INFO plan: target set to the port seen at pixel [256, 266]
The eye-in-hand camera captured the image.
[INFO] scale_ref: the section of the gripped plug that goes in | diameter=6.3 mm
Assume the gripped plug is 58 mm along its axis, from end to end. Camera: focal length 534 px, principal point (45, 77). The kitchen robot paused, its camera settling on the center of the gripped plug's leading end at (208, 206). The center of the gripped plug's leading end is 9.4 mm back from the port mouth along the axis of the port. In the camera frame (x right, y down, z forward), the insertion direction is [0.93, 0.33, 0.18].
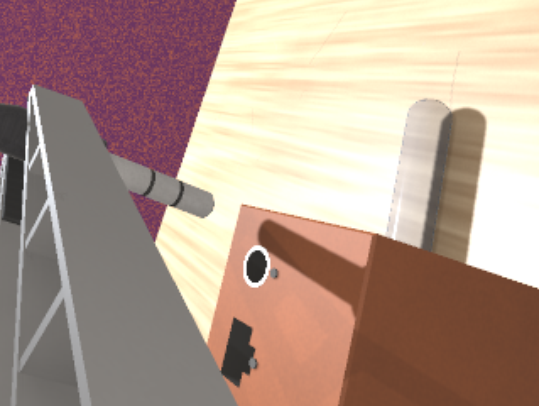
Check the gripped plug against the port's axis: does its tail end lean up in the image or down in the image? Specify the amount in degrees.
Up, 2.7 degrees

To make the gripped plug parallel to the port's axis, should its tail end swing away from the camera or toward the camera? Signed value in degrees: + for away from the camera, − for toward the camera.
1.3

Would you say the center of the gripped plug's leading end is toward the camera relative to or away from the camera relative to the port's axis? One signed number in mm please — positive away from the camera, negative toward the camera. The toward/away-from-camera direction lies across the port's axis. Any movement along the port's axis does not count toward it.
8.9

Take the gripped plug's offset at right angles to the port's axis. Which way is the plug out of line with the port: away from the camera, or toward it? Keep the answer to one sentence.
It is out of line away from the camera.
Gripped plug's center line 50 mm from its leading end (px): (14, 130)
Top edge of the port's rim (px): (260, 250)
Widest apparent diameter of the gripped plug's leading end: 19 px
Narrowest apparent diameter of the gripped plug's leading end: 10 px
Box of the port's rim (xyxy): [246, 249, 267, 282]
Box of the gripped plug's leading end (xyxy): [203, 197, 214, 215]
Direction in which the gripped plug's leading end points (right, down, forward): [0.91, 0.38, 0.20]
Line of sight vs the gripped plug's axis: 58.4 degrees
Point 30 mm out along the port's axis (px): (134, 228)
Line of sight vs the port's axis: 54.1 degrees
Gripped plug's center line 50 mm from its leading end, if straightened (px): (10, 141)
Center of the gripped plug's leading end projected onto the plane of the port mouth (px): (242, 217)
